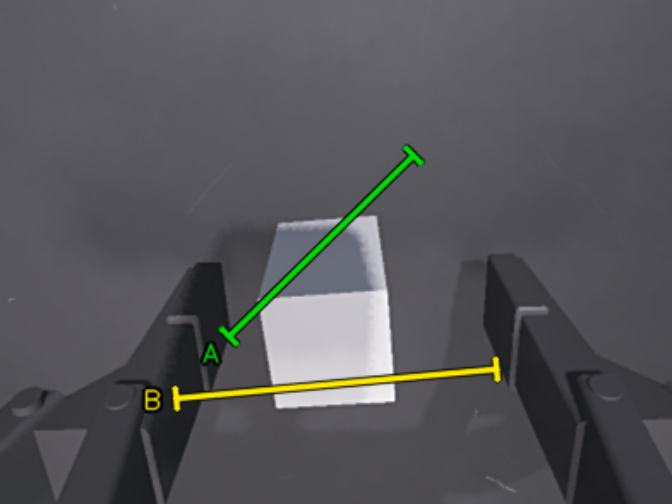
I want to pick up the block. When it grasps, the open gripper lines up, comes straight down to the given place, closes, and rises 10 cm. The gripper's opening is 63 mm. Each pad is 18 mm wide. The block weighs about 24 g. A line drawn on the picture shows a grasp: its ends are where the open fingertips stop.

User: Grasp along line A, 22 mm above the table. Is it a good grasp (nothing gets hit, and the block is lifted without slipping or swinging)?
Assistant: No
